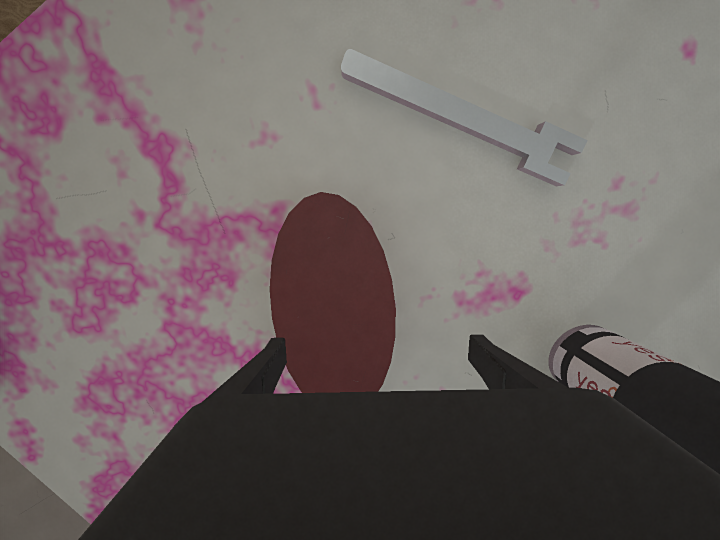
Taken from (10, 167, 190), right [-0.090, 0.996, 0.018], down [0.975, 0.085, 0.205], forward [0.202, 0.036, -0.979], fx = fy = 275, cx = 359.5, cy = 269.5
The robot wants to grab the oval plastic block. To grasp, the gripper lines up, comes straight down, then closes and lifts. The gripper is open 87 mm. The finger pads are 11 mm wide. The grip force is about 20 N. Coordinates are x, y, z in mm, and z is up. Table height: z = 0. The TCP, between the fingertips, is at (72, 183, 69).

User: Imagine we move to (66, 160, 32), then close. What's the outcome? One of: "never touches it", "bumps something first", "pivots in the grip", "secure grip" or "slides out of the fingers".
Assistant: secure grip
